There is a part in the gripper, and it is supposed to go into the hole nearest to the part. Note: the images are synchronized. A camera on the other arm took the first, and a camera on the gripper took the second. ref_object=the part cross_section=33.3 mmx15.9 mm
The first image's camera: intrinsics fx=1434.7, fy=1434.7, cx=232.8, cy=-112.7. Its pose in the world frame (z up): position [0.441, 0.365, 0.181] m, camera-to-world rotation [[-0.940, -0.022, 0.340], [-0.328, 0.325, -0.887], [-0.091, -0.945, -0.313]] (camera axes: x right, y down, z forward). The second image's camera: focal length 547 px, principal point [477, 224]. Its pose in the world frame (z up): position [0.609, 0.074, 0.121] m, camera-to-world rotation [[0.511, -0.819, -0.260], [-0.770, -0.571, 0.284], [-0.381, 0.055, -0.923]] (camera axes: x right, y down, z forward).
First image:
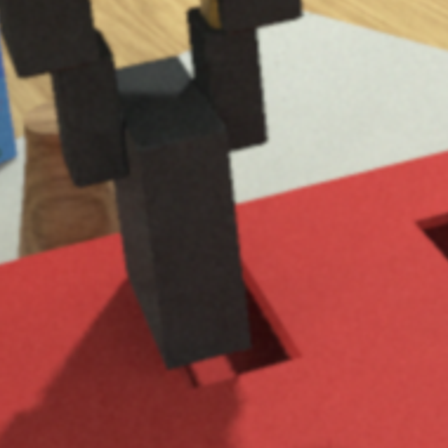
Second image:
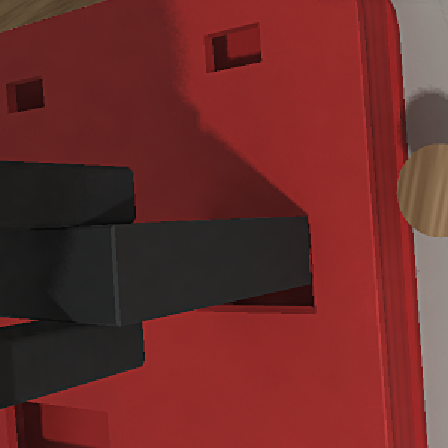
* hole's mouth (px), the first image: [213, 313]
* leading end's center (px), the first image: [185, 310]
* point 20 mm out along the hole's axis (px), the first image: [203, 222]
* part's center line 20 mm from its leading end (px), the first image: [174, 219]
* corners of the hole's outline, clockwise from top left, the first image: [142, 277], [230, 254], [292, 354], [193, 382]
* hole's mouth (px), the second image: [248, 268]
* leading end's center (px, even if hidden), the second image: [255, 250]
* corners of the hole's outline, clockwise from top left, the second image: [193, 233], [304, 228], [310, 307], [198, 305]
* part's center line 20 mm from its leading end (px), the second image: [183, 258]
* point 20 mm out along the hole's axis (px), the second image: [177, 281]
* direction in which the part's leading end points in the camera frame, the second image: [0.39, -0.05, 0.92]
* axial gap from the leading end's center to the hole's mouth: 0 mm
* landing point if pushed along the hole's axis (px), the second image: [256, 249]
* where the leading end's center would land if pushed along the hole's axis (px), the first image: [185, 311]

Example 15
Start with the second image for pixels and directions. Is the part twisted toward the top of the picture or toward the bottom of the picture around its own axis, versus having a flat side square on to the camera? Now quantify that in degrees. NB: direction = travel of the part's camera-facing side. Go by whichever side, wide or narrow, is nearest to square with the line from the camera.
5° down

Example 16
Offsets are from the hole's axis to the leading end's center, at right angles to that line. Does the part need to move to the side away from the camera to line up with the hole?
Yes

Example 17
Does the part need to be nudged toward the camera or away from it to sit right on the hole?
Away from it

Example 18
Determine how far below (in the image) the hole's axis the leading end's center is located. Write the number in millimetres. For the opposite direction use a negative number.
-4

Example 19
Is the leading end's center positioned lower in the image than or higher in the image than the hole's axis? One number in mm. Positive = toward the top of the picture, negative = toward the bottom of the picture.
4
